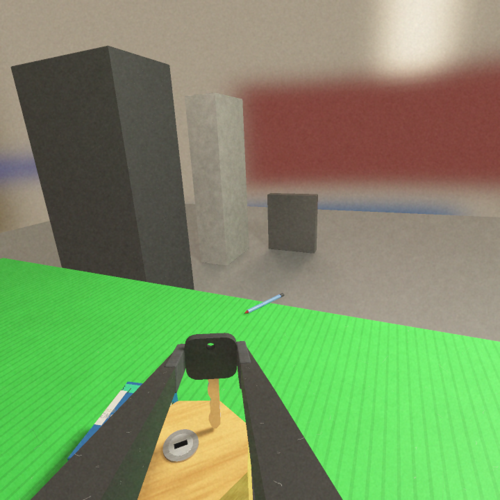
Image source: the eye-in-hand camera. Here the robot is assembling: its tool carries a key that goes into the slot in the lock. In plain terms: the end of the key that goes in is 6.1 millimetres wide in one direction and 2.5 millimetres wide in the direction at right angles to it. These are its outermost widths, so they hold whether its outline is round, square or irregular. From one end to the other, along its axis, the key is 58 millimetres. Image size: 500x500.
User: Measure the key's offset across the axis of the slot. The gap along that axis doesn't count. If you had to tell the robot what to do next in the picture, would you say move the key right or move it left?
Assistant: I'd say move it left.

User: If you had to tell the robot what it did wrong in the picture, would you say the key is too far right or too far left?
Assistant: I'd say it's too far right.

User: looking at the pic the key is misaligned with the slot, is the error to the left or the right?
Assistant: to the right

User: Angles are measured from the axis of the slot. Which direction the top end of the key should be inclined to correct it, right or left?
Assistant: It should be inclined to the left.

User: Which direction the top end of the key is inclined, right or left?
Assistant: It is inclined to the right.

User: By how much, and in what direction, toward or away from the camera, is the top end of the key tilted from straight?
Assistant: 3° toward the camera

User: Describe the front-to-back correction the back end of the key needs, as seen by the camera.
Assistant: Leaning away from the camera

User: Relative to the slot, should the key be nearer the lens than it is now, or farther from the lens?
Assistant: Nearer

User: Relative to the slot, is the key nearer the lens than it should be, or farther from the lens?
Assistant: Farther

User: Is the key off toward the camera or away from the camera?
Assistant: away from the camera

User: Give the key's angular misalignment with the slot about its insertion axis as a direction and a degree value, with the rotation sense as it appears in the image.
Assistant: clockwise 17 deg
